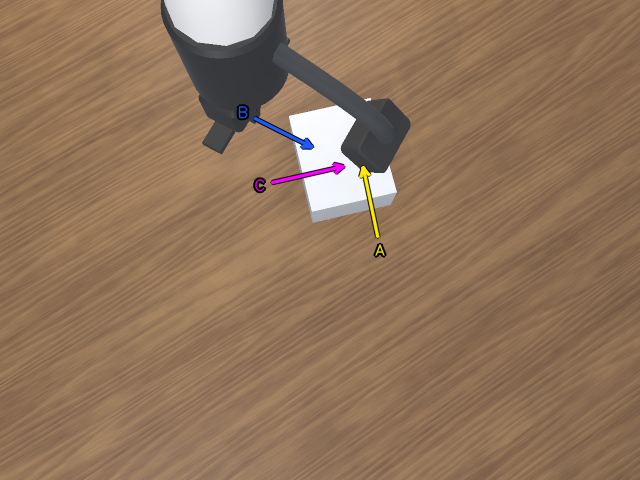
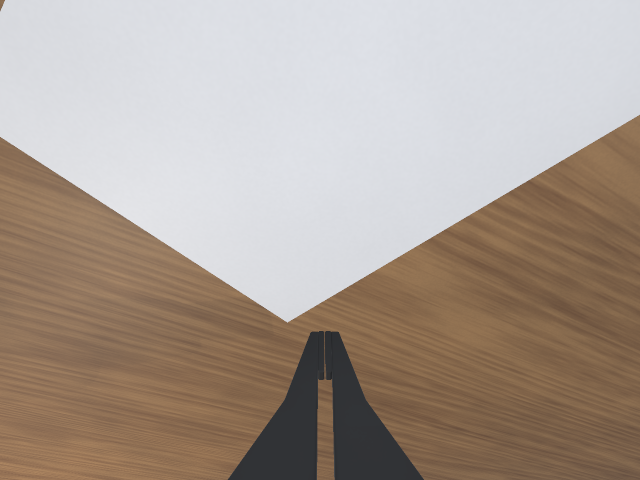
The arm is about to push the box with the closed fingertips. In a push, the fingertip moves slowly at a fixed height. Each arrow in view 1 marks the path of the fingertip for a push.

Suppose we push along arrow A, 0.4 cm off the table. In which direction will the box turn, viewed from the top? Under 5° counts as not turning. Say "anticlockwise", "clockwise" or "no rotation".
anticlockwise
